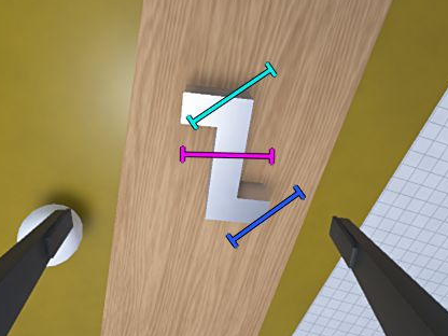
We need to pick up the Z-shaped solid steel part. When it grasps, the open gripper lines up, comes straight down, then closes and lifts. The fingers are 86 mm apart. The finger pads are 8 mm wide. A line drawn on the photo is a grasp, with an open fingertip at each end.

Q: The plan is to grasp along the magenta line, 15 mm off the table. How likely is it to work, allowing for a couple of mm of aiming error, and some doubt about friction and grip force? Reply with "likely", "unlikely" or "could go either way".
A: likely
